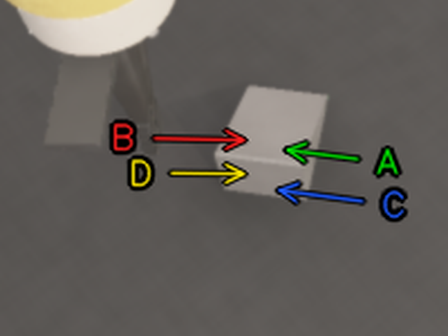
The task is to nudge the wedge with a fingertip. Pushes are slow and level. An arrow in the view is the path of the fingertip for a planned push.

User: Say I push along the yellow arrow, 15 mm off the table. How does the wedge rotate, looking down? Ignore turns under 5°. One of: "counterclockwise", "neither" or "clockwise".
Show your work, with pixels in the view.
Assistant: The push goes from [171, 173] to [243, 173].
In the view, it goes mostly right.
The center of mass is at [271, 145].
The push's line passes below the center of mass.
Pushing right, below the center of mass, turns it counterclockwise.
Answer: counterclockwise
